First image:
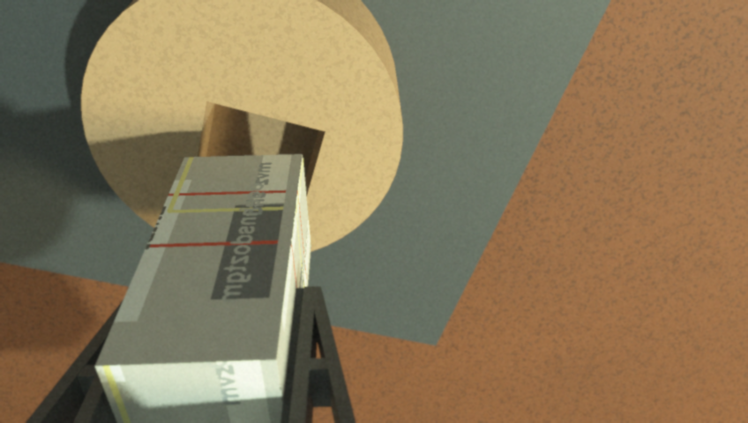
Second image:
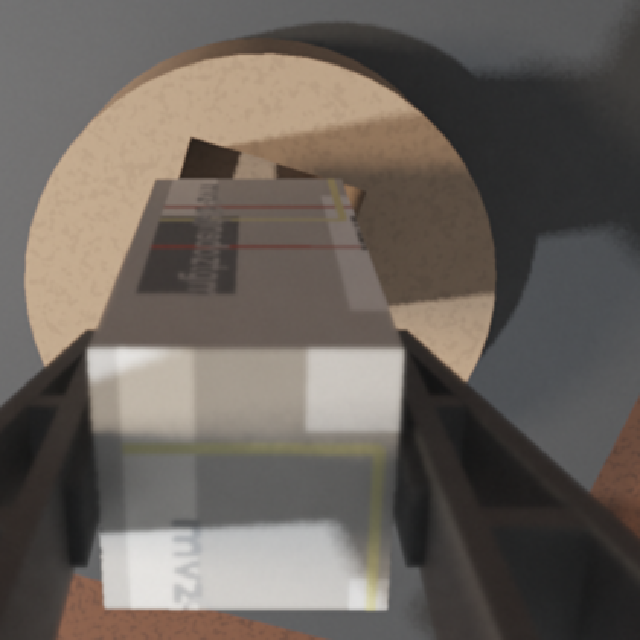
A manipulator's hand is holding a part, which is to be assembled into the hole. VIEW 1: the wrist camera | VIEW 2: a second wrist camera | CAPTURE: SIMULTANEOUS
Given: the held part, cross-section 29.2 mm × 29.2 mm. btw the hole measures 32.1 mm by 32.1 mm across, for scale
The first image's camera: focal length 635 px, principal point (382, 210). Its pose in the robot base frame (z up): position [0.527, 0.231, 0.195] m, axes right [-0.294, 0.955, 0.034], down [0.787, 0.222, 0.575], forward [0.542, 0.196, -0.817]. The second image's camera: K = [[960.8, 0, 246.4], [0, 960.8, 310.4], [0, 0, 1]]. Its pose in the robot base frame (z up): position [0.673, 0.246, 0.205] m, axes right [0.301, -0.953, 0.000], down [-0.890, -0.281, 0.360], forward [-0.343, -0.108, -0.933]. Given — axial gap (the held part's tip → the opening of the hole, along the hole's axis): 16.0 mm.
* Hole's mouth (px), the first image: (255, 166)
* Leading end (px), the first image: (251, 204)
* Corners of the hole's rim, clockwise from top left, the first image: (206, 101), (325, 131), (299, 222), (190, 198)
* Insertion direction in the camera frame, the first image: [-0.03, -0.57, 0.82]
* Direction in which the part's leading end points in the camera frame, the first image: [-0.04, -0.57, 0.82]
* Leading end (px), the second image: (248, 266)
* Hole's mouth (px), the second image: (251, 248)
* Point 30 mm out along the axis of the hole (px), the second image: (252, 308)
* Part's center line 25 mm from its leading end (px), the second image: (248, 324)
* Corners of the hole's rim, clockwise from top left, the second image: (190, 136), (366, 191), (307, 351), (141, 303)
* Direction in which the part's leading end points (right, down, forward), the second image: [0.01, -0.36, 0.93]
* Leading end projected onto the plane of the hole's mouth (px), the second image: (248, 238)
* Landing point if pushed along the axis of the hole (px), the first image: (258, 171)

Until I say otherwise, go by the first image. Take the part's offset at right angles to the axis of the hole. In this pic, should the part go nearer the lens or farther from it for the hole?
Nearer

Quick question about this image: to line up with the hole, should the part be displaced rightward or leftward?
It should be displaced leftward.

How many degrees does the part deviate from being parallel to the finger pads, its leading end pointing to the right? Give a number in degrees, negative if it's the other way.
0

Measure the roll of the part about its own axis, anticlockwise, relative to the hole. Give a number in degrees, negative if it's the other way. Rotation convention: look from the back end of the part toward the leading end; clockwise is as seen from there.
18

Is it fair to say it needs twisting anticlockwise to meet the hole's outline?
No

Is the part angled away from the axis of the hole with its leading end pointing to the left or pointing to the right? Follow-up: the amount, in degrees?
0°

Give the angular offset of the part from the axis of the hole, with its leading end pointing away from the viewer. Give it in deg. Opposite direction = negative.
0

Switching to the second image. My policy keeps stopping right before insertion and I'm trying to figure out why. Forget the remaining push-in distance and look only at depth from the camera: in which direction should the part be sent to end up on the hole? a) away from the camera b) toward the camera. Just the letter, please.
a

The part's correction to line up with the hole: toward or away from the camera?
Away
